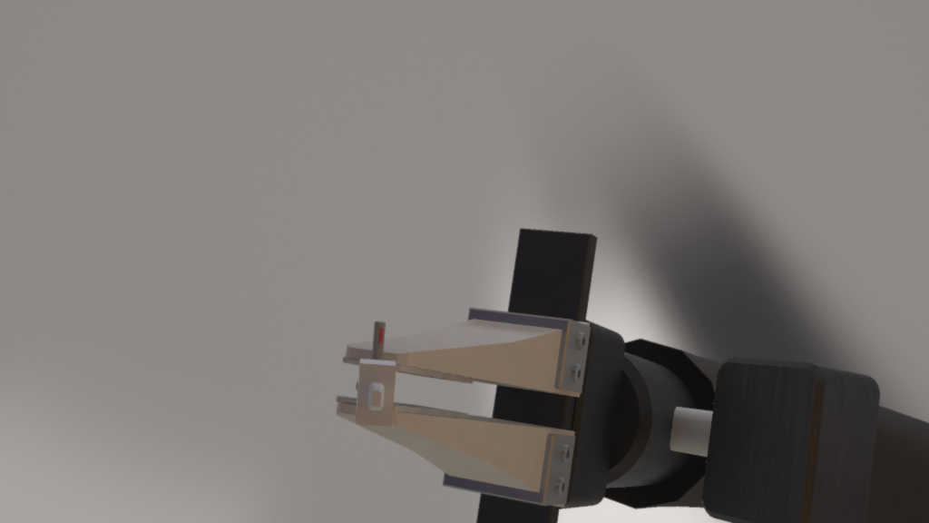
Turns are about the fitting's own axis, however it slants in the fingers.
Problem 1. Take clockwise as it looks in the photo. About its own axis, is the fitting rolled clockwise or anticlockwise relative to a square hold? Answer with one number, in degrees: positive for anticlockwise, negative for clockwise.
5
